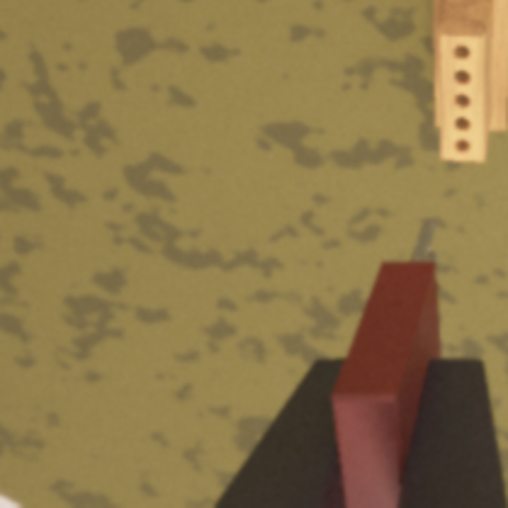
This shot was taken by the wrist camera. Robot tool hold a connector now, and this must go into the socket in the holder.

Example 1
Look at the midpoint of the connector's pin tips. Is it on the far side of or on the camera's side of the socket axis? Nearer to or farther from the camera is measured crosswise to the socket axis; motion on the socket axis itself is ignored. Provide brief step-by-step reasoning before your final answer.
Leading end at (433, 287), socket at (461, 101)
Gap along the axis ≈ 21.9 mm
Pushed straight in, it lands at (465, 130)
Its miss has a component of 27.8 px away from the camera
Scale that way ≈ 6.51 px/mm
Offset = 27.8 / 6.51 = 4.3 mm
Answer: far side

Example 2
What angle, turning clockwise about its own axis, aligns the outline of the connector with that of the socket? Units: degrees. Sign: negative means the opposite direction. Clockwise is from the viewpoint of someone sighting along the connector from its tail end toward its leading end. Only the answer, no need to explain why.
4

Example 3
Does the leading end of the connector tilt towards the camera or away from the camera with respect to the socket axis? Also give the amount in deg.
10 degrees away

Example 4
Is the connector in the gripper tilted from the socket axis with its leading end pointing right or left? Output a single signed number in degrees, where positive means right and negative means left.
3

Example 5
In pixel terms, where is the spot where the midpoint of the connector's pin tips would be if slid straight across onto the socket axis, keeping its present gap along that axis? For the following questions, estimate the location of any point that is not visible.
(427, 255)

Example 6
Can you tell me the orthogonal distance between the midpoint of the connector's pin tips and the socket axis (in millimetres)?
4.4
